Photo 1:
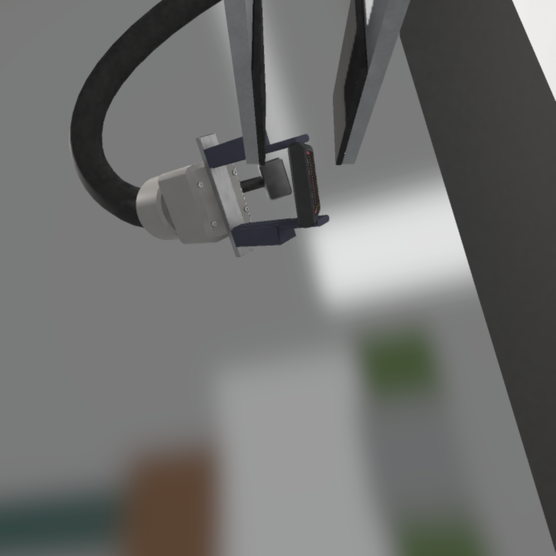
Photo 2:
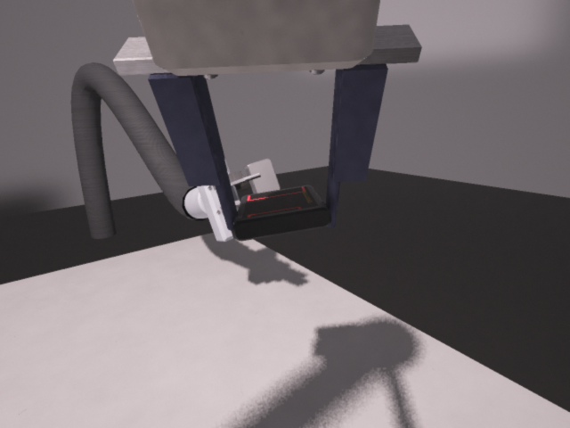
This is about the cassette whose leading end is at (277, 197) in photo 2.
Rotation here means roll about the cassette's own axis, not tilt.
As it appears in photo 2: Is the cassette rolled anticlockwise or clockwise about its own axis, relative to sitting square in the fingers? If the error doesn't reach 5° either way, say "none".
anticlockwise
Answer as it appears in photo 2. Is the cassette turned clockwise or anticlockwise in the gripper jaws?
anticlockwise
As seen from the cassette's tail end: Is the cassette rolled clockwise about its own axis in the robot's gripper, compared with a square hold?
no
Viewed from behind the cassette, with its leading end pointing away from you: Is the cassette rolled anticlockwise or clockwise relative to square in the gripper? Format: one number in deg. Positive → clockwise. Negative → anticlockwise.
-7
